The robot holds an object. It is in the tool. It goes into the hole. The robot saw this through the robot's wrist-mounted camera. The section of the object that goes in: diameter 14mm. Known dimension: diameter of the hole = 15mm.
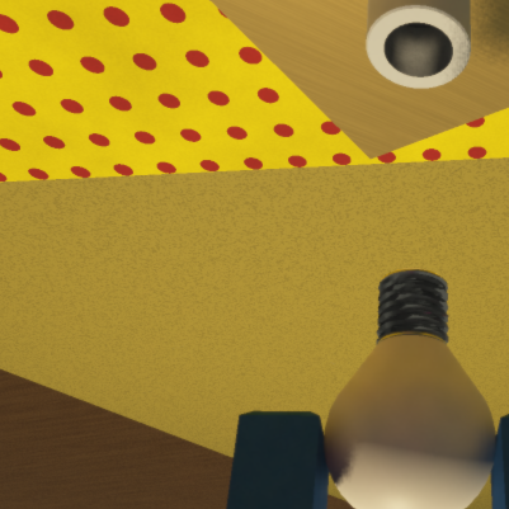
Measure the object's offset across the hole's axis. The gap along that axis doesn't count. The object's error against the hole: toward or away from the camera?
Away
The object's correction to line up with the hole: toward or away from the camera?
Toward
